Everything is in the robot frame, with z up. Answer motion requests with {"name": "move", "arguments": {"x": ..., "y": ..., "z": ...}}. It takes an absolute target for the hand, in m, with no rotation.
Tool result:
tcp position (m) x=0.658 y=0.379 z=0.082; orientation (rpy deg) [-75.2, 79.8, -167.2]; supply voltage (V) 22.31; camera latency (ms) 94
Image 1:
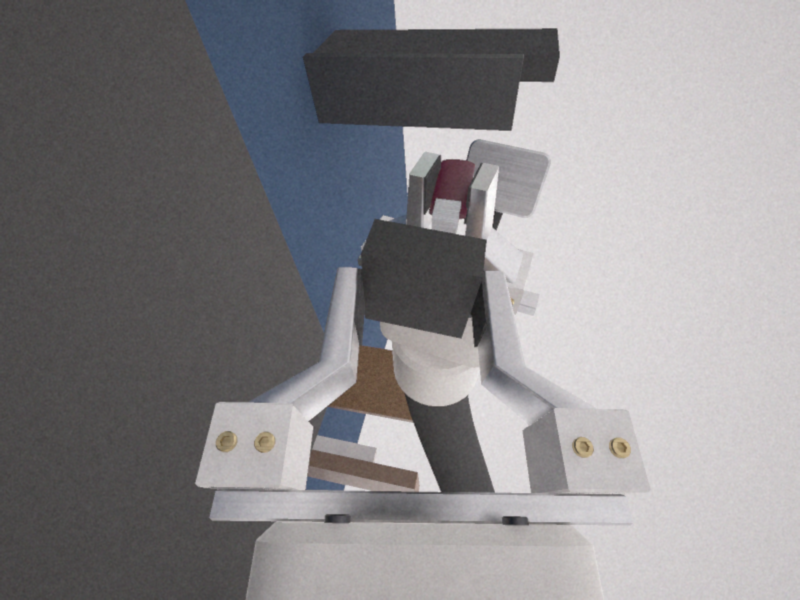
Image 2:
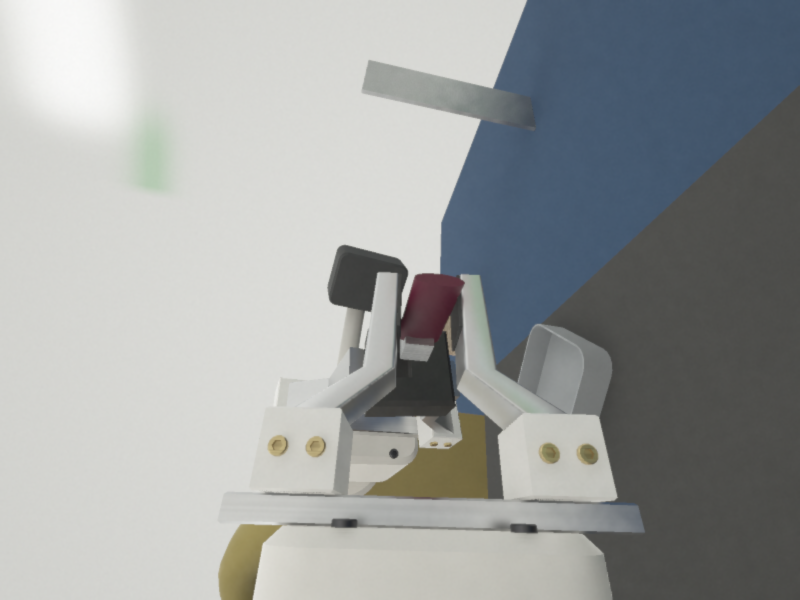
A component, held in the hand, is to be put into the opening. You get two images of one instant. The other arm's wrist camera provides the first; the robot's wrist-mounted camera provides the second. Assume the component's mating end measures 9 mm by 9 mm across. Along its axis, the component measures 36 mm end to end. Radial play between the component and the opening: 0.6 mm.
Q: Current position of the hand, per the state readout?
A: x=0.658 y=0.379 z=0.082
